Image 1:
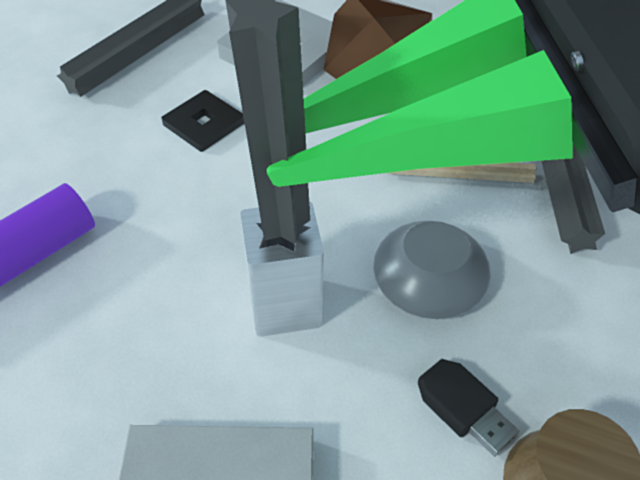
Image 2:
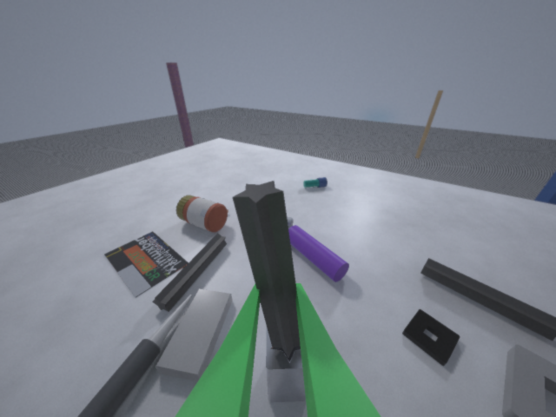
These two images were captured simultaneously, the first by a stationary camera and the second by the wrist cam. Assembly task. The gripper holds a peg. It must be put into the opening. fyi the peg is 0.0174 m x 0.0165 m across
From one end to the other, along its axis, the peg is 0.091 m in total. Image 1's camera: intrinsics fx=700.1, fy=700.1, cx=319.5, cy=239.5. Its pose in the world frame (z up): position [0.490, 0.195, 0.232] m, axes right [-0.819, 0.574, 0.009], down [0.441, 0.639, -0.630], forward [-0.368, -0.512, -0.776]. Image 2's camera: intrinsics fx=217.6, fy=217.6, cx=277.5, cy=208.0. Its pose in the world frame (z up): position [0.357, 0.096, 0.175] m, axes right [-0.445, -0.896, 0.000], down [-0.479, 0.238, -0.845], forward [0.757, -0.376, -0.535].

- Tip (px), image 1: (283, 224)
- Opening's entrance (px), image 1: (281, 231)
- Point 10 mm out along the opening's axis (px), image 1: (280, 212)
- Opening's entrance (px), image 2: (288, 342)
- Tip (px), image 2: (287, 340)
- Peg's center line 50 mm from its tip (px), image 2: (274, 275)
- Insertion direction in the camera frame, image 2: [0.00, 0.84, 0.53]
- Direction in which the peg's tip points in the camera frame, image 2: [0.13, 0.86, 0.49]
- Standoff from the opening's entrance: 4.3 mm
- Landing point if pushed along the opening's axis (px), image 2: (287, 344)
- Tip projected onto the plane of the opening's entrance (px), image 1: (284, 232)

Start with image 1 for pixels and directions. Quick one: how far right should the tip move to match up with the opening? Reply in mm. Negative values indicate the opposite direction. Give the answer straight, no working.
-1.1

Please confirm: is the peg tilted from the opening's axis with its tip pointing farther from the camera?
Yes

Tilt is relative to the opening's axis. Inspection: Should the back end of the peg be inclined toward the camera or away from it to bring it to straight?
The back end should be inclined 8° away from the camera.

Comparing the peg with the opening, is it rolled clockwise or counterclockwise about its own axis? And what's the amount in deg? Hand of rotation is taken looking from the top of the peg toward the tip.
Clockwise, 2°

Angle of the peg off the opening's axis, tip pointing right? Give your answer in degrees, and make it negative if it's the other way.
2

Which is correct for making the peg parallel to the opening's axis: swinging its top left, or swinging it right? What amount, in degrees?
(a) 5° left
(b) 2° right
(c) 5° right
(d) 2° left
b

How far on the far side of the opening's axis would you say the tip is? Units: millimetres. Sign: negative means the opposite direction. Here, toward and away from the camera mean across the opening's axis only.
-0.4

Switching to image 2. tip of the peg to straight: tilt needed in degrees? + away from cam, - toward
+2°

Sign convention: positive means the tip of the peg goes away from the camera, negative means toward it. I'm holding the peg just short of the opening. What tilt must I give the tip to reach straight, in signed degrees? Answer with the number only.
2
